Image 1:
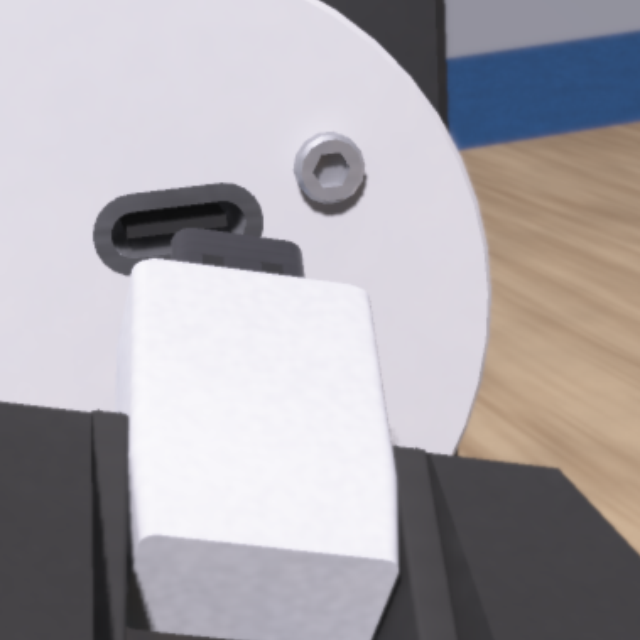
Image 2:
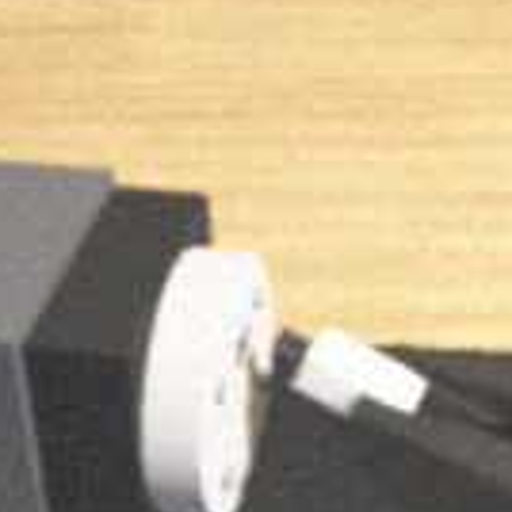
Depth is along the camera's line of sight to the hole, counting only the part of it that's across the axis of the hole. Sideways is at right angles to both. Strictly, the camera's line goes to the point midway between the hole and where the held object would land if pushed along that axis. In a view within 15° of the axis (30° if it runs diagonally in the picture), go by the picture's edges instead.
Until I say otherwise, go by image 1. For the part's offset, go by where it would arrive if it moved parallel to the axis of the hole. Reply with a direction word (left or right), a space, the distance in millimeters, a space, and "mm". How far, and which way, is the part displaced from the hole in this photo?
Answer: right 3 mm

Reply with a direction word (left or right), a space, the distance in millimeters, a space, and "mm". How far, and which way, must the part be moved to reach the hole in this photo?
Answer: left 3 mm

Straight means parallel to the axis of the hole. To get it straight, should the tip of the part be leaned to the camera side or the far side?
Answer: Lean it 17° to the far side.

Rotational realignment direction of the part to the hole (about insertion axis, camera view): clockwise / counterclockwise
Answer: counterclockwise

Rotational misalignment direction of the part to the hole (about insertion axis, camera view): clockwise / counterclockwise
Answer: clockwise

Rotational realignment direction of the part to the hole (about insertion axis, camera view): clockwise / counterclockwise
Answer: counterclockwise

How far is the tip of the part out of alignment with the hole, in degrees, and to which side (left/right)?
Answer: 17 degrees, right

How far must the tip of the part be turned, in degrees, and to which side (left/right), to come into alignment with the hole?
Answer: 17 degrees, left
